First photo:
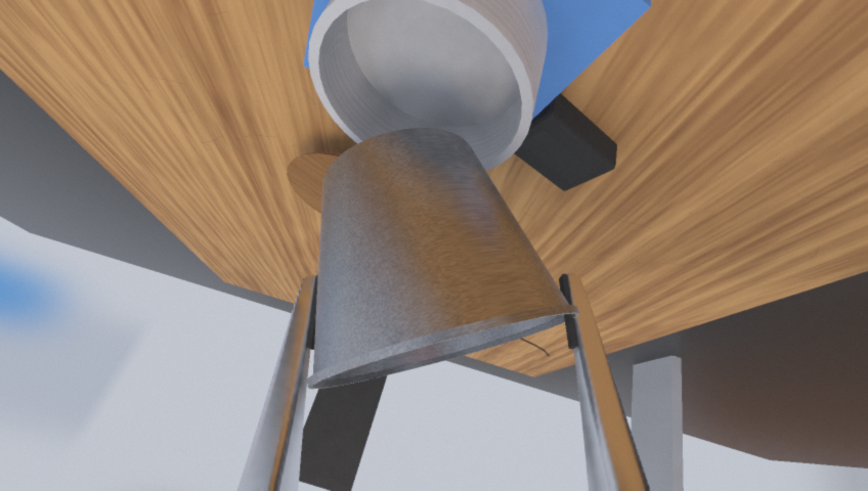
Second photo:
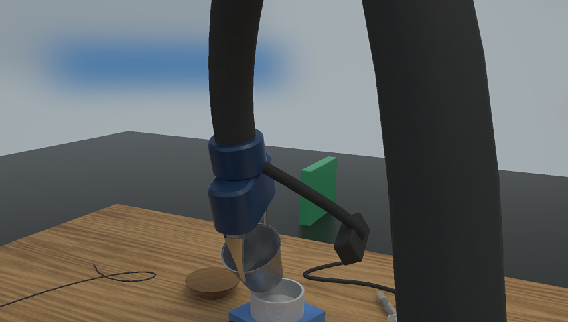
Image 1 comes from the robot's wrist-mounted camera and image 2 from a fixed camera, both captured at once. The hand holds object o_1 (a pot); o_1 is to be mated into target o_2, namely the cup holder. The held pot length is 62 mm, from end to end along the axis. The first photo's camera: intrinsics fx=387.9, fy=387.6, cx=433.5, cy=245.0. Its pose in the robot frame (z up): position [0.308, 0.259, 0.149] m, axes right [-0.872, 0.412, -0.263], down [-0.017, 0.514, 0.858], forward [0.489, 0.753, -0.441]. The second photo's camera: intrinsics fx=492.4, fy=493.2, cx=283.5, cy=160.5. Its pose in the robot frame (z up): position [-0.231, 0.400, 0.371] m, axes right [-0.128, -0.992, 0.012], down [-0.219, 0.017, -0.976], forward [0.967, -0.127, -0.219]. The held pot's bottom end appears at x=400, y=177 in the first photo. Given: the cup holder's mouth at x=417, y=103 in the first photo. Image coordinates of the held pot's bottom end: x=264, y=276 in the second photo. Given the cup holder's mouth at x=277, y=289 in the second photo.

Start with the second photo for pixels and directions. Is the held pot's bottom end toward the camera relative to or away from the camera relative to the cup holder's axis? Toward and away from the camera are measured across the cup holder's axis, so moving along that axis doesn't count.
Away

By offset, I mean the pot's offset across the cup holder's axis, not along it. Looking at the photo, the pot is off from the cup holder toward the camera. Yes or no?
No

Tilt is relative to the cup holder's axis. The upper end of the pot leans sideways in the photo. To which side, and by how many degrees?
Left, 16°

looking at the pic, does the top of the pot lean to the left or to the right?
left

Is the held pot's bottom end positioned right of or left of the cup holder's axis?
Left

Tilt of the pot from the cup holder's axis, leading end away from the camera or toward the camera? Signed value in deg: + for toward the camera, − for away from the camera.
-26

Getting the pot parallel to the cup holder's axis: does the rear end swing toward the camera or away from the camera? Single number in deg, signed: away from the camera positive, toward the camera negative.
26
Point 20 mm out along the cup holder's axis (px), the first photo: x=399, y=150
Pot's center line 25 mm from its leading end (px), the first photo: x=417, y=241
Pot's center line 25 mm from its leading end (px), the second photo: x=258, y=264
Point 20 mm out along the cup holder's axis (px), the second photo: x=277, y=276
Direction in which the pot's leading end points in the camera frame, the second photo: [0.26, 0.75, 0.61]
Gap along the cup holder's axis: 16 mm
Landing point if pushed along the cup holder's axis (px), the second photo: x=264, y=286
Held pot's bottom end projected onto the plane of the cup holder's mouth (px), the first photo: x=413, y=144

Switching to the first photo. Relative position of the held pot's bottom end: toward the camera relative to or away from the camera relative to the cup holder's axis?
Away

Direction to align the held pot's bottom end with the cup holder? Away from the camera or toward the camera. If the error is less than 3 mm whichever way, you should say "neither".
Toward
